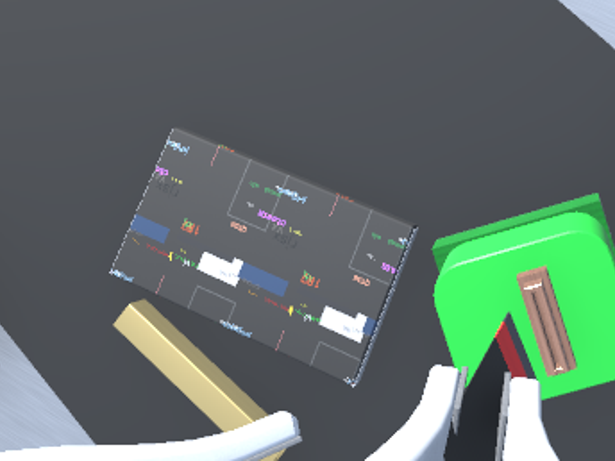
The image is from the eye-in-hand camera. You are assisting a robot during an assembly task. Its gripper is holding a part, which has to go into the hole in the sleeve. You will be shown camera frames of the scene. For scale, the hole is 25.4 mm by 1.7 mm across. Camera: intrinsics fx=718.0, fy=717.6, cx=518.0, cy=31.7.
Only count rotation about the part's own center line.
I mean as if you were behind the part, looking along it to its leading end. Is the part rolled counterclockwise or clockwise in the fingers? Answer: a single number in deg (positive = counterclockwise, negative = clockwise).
29
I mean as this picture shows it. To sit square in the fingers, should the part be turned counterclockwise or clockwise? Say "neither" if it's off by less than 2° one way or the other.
Clockwise
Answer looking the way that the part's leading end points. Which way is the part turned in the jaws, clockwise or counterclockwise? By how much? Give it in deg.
Counterclockwise, 29°
